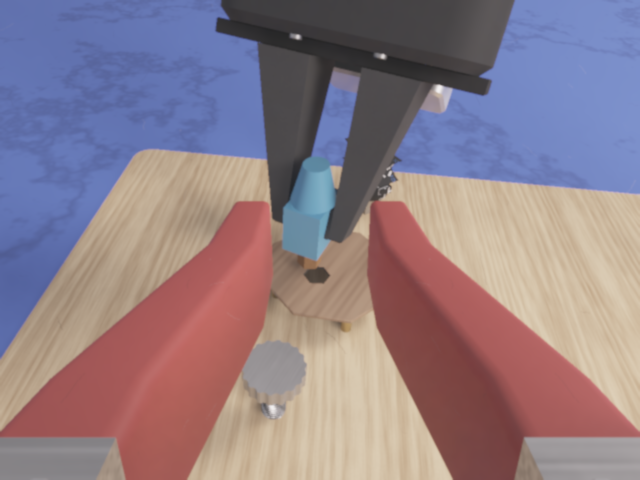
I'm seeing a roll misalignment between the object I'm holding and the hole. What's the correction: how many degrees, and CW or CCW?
6° CW

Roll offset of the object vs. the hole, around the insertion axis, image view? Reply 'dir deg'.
ccw 6

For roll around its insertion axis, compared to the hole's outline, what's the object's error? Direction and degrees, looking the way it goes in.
Counterclockwise 6°

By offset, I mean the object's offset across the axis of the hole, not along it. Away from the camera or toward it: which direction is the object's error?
Away from the camera.

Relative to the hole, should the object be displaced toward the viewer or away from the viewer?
Toward the viewer

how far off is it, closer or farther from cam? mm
farther, 5.4 mm

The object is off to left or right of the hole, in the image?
Left
